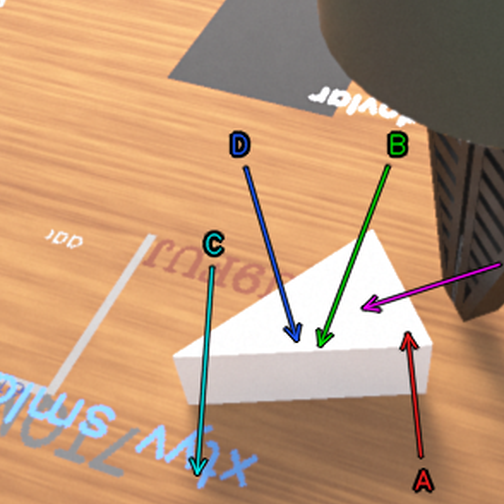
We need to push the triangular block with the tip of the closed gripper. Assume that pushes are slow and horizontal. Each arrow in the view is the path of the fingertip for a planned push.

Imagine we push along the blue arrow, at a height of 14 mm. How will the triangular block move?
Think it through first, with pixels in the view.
The push goes from (245, 168) to (296, 340).
In the view, it goes mostly down.
The center of mass is at (329, 333). Projected to the push's height, it's at (329, 326).
The push's line passes left of the center of mass.
Pushing down, left of the center of mass, turns it counterclockwise.
Answer: It slides, and turns counterclockwise by about 25° (seen from above).
